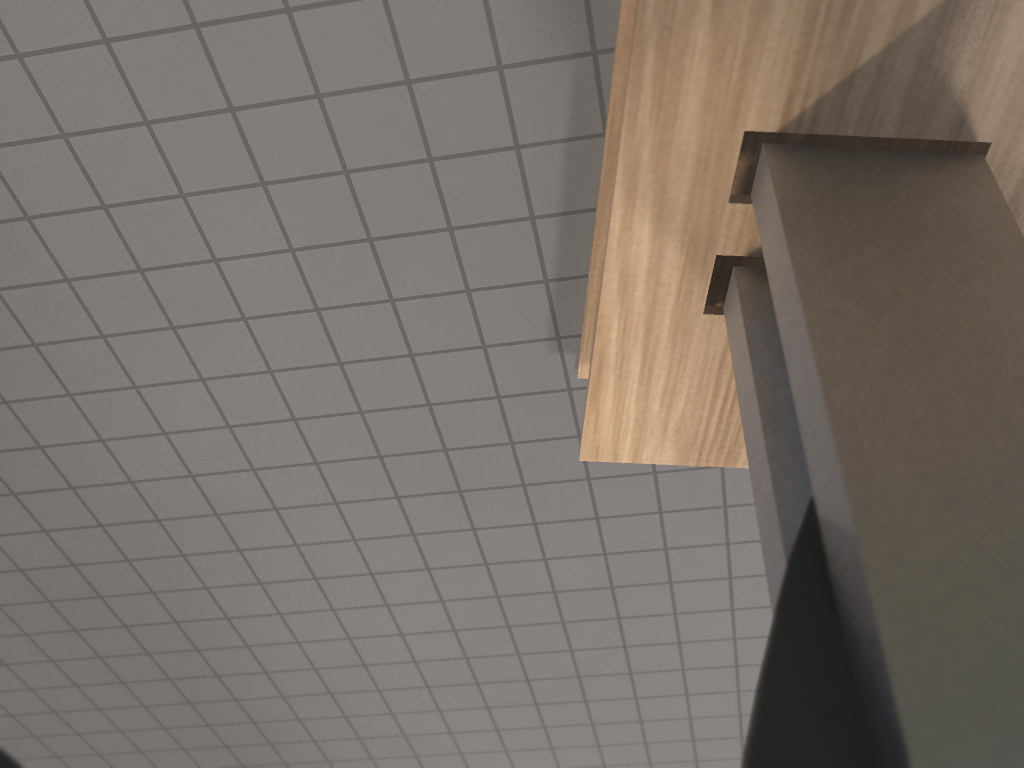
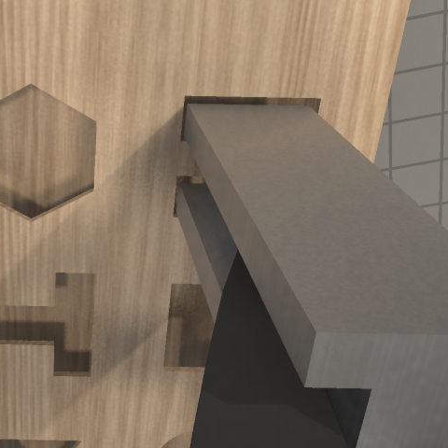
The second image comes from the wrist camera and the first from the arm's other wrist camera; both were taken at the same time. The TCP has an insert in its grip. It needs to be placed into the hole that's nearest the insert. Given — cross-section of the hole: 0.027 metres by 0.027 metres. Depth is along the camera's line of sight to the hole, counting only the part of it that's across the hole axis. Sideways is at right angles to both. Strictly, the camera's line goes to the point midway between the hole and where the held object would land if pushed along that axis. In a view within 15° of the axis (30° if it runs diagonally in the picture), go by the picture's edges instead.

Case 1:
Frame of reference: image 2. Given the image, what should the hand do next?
It's lined up and straight, so push it straight in.
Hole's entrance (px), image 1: (836, 234)
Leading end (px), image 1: (844, 236)
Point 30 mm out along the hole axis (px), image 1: (892, 426)
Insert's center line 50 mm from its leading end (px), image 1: (954, 602)
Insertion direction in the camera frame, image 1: [0.03, -0.72, 0.69]
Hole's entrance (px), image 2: (244, 160)
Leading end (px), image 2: (240, 160)
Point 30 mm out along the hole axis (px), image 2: (289, 228)
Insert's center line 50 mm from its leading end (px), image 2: (330, 301)
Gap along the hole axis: 0.3 mm
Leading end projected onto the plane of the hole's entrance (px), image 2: (239, 160)
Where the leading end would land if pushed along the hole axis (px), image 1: (843, 234)
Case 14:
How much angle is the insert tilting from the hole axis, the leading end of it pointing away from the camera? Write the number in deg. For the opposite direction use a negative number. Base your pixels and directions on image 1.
+1
